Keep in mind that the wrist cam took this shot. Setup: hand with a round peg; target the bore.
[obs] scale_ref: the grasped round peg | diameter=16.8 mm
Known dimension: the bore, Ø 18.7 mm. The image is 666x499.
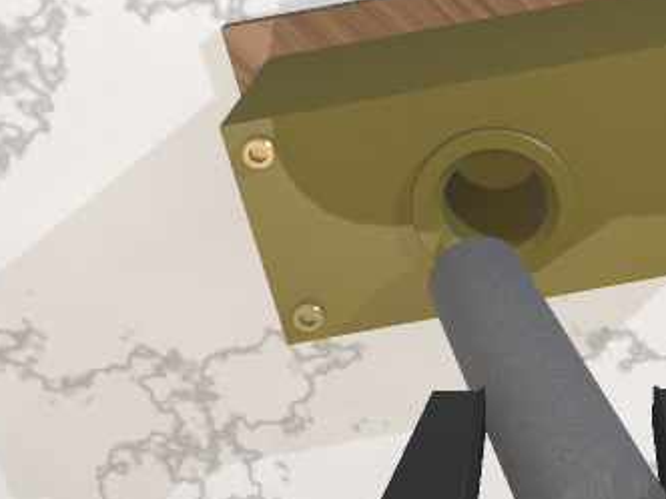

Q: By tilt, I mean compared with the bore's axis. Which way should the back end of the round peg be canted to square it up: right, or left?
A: It should be canted left.
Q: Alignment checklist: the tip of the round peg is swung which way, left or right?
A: left
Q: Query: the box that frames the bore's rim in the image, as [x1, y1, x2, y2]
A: [441, 159, 548, 256]
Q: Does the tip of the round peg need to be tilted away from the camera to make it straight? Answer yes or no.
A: no
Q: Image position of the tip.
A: [476, 280]
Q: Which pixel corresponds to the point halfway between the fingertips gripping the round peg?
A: [569, 405]
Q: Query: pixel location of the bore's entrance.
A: [494, 208]
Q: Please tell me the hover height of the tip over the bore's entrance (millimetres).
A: 4.0 mm
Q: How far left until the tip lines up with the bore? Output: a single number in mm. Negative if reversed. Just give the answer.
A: -2.7
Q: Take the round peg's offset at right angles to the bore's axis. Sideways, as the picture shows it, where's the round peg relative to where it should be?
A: Too far left
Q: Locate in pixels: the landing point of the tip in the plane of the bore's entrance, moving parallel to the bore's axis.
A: [476, 269]
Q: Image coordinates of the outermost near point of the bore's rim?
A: [496, 159]
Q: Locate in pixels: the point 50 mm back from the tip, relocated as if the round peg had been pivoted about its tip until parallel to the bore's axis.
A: [465, 471]
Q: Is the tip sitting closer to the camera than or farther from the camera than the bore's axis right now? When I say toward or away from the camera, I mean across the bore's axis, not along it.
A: farther
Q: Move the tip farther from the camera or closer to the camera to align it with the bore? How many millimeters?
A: closer, 11.9 mm
